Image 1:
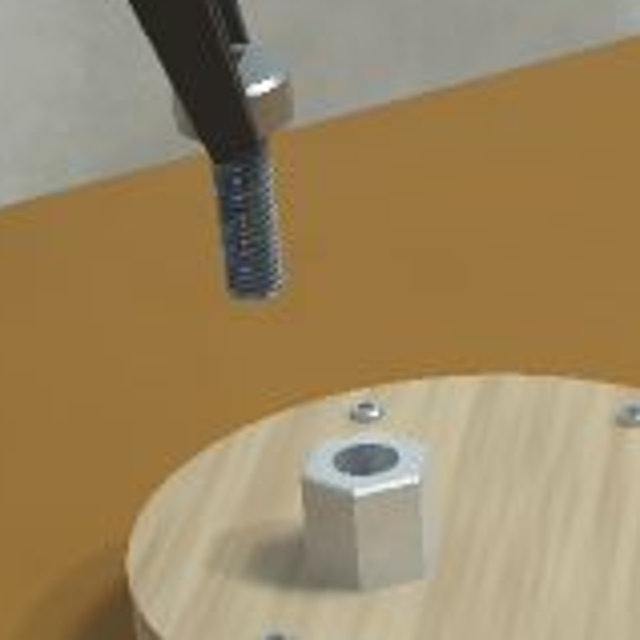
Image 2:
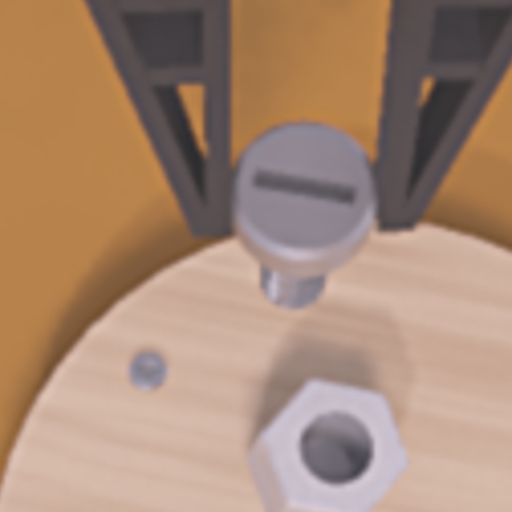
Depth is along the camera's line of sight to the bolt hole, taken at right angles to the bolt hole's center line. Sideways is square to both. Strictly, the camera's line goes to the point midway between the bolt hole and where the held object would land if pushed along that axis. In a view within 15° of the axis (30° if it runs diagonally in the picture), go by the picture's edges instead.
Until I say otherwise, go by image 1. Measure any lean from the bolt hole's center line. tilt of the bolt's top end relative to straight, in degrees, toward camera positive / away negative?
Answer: +6°
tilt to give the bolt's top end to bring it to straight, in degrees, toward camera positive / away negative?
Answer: -6°
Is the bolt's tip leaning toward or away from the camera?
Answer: It's leaning away from the camera.
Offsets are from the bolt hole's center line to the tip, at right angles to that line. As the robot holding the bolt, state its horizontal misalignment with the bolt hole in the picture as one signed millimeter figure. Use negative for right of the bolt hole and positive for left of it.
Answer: +10 mm
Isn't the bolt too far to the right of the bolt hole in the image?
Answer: No
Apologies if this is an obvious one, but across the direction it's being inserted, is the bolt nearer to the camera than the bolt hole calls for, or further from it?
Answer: nearer
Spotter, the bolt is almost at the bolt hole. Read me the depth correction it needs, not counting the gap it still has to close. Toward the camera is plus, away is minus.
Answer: -7 mm
